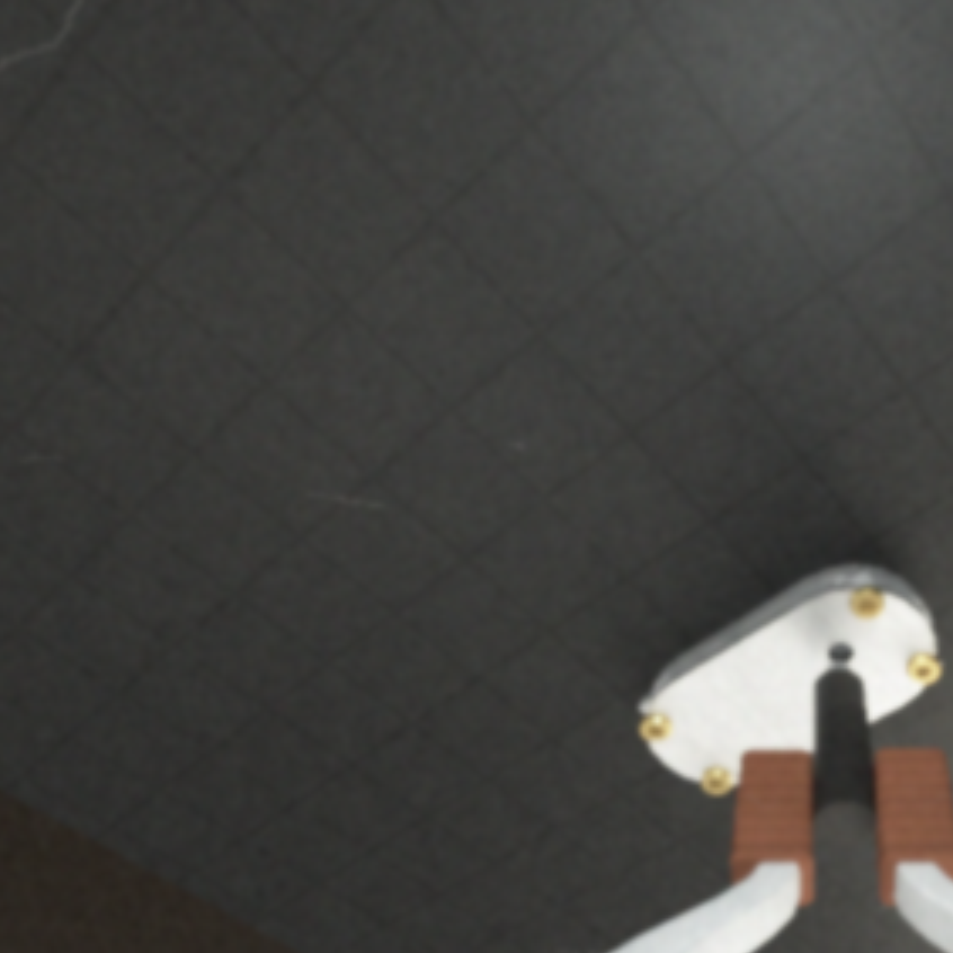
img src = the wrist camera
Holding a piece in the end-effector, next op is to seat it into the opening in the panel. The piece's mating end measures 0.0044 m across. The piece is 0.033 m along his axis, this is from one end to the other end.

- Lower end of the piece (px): [838, 670]
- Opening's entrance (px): [840, 653]
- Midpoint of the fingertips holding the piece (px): [842, 772]
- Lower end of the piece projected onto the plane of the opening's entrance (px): [837, 661]
